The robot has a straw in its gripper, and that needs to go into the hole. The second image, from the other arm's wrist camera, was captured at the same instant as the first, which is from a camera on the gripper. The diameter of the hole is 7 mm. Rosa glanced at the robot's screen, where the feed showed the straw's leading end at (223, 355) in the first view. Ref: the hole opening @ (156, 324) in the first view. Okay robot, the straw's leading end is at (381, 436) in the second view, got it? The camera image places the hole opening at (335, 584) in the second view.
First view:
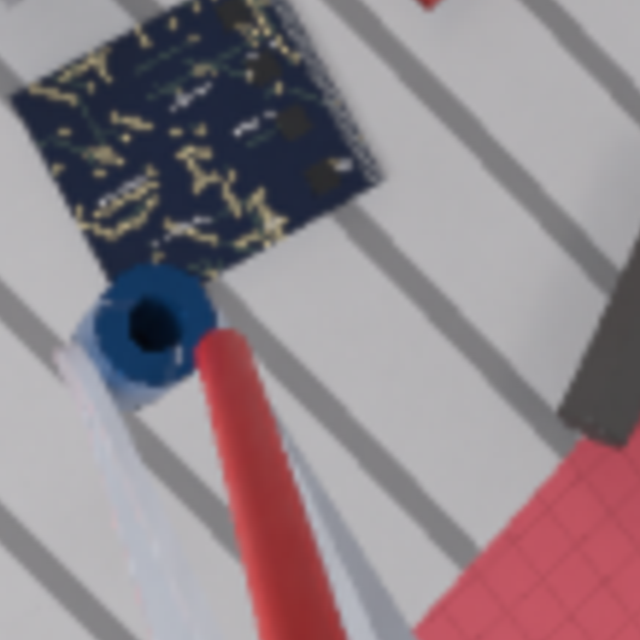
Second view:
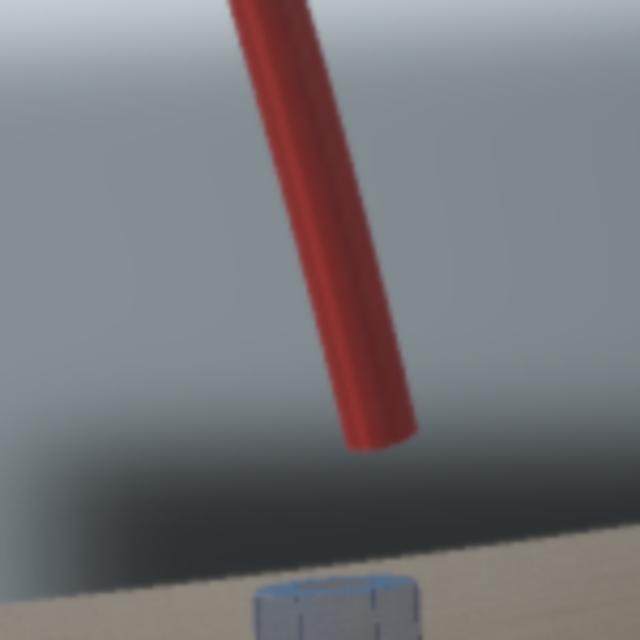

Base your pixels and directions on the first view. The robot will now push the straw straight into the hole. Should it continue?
Not yet. Tilt the straw's back end 6° right and 18° toward the top of the picture, pivoting on its tip. Move the straw 6 mm left and 6 mm toward the top of the picture. Then guide it straight in.
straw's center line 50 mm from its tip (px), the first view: (255, 466)
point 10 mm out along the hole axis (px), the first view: (167, 312)
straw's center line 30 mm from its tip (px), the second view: (294, 94)
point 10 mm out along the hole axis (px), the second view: (328, 472)
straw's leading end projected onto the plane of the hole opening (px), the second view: (391, 588)
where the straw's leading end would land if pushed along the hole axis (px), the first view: (206, 368)
